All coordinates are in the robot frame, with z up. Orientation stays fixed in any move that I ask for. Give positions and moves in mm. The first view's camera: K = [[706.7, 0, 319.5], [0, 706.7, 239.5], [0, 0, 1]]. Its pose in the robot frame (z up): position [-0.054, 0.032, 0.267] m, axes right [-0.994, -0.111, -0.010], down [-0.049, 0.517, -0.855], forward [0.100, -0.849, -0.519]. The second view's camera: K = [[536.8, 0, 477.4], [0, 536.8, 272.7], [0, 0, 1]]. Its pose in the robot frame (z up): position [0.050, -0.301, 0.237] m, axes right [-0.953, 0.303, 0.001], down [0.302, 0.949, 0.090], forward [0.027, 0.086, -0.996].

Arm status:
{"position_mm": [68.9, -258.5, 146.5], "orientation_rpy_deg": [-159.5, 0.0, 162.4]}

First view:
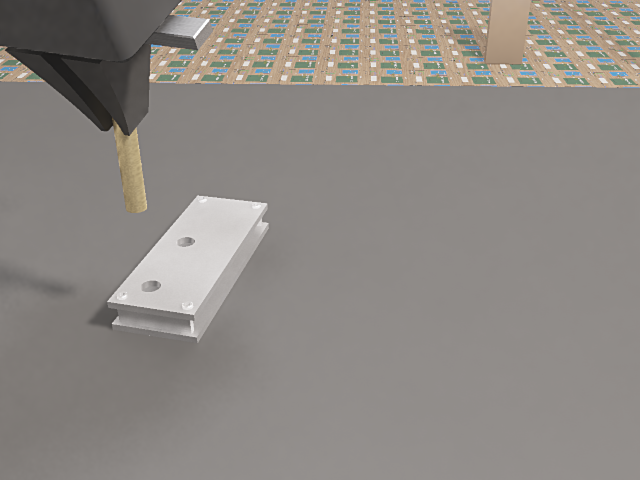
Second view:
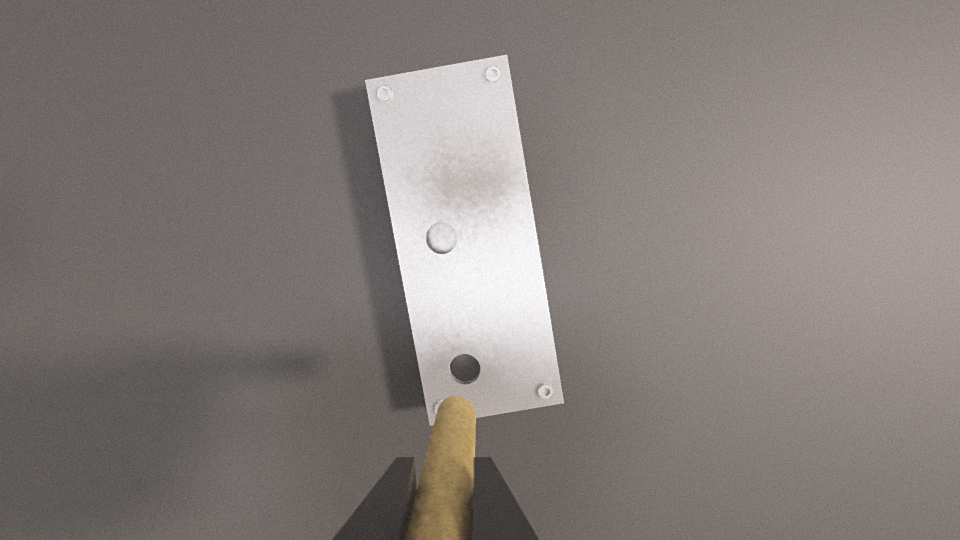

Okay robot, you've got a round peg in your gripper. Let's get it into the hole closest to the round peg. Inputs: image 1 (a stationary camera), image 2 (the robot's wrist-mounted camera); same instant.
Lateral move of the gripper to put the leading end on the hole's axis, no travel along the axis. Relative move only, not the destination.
[-0.9, 0.8, 0.0]
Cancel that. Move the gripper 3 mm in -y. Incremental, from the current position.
[0.0, -3.0, 0.0]
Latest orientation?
[-159.5, 0.0, 162.4]
